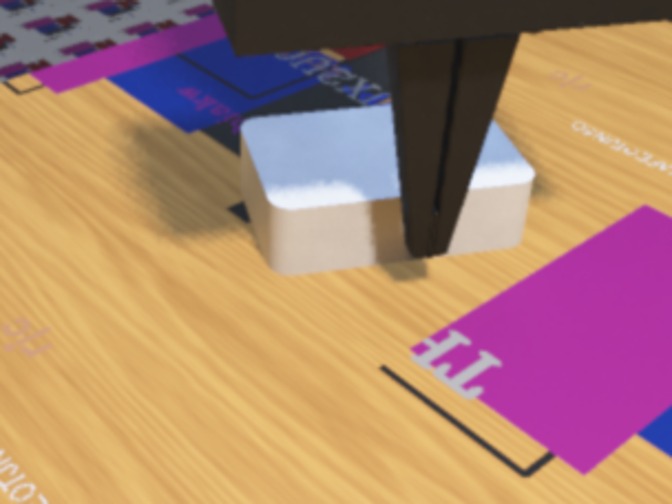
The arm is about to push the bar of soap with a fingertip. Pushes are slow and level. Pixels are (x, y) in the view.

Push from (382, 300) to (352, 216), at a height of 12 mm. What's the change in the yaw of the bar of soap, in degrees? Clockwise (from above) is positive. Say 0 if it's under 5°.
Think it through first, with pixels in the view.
In the view, it goes mostly up.
The center of mass is at (380, 181).
The push's line passes left of the center of mass.
Pushing up, left of the center of mass, turns it clockwise.
Answer: 6
